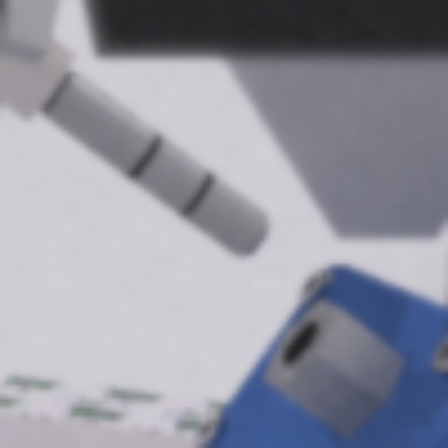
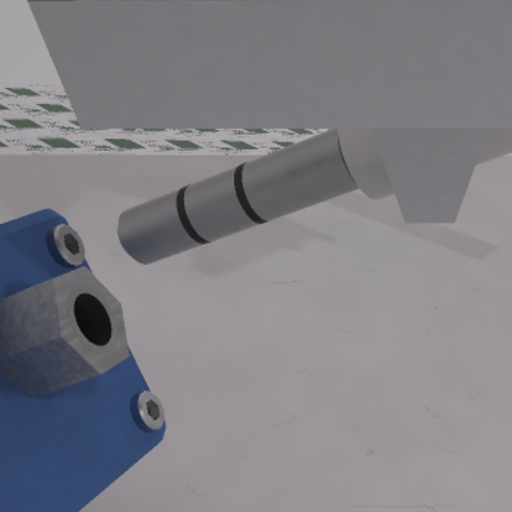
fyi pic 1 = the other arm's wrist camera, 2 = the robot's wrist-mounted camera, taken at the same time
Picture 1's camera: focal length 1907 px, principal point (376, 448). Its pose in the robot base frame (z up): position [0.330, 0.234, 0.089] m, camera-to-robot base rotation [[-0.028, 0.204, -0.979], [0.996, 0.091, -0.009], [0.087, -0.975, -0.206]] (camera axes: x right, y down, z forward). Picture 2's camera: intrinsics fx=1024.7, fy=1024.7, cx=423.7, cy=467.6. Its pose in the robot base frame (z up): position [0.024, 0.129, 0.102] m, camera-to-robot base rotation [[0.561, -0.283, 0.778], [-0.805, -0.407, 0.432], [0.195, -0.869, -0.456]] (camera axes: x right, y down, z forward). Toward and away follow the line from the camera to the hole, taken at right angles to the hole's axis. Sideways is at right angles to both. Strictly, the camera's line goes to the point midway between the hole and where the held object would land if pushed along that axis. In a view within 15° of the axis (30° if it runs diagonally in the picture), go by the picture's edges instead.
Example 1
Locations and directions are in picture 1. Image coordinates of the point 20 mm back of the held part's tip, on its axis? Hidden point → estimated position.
(122, 140)
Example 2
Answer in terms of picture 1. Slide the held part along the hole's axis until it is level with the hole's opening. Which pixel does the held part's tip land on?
(328, 294)
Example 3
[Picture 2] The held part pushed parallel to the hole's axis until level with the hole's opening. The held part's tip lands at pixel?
(54, 269)
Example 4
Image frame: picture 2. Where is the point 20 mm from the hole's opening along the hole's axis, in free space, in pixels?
(232, 268)
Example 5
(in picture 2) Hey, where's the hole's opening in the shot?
(92, 319)
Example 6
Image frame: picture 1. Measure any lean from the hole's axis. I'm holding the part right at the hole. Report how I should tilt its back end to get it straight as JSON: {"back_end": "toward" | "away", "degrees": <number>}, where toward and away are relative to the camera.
{"back_end": "toward", "degrees": 4}
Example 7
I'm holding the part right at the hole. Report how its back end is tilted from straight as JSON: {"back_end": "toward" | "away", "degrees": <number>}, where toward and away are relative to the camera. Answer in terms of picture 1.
{"back_end": "away", "degrees": 4}
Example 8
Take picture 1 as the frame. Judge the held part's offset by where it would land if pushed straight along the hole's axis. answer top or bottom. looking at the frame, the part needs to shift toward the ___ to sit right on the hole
bottom
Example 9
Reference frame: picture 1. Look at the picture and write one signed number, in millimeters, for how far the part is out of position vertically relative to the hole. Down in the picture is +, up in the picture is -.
-6.8 mm
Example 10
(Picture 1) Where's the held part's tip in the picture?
(258, 240)
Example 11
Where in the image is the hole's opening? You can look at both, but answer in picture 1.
(300, 343)
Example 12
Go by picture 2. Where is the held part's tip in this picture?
(131, 239)
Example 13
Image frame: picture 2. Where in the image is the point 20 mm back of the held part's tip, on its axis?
(279, 183)
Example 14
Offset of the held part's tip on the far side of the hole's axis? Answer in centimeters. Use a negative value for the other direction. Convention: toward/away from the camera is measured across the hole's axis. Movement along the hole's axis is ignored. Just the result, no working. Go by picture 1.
0.27
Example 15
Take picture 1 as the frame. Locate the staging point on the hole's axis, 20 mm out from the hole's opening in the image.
(171, 247)
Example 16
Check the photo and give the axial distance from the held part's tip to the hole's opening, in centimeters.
1.11
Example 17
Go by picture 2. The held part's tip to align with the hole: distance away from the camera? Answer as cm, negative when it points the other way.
0.27
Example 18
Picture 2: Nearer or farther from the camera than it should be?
nearer
